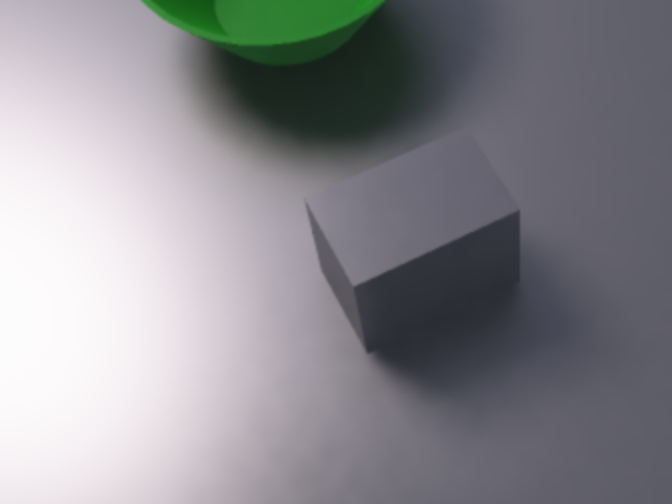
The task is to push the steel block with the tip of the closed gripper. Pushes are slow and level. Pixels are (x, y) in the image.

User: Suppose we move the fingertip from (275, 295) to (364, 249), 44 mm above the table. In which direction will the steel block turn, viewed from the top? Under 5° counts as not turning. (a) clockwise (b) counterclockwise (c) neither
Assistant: c
